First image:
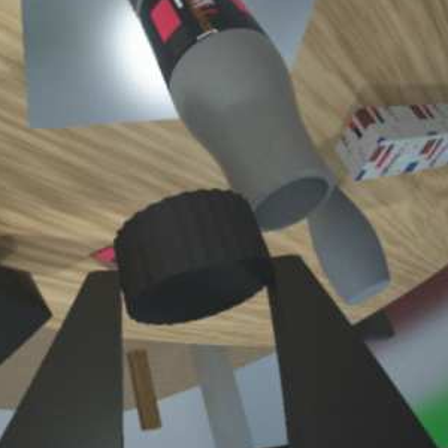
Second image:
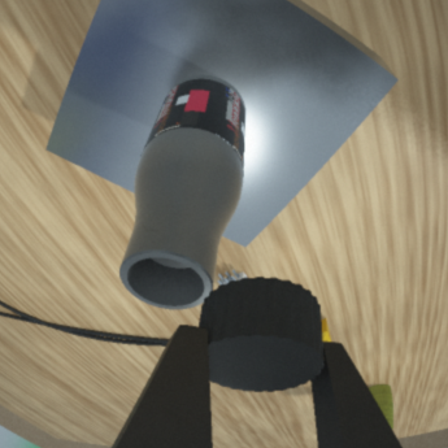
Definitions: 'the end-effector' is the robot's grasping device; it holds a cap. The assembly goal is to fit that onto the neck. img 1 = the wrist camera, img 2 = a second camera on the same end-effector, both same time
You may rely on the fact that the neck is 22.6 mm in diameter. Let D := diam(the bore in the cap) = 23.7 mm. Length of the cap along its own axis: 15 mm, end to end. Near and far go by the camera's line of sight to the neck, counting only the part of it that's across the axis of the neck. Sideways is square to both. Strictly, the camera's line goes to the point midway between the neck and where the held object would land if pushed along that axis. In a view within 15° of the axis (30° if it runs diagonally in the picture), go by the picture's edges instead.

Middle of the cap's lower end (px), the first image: (183, 231)
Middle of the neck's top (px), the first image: (291, 204)
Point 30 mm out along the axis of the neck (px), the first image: (345, 326)
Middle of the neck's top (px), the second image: (165, 283)
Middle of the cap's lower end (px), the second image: (260, 313)
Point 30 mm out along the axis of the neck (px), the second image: (136, 402)
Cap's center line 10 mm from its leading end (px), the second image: (259, 349)
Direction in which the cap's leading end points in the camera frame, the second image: [0.18, -0.64, 0.75]
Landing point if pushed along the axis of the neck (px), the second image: (260, 313)
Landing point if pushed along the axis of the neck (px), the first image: (183, 231)

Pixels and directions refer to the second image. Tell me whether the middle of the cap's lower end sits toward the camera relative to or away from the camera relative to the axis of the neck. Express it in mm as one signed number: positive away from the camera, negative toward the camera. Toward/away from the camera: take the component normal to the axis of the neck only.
7.5

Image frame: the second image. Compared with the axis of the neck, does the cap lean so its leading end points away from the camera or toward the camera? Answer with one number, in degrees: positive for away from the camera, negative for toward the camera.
0

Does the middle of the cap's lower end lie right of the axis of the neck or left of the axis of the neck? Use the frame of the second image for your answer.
Right

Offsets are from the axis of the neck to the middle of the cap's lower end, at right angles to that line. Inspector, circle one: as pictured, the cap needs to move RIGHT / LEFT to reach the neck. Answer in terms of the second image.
Left
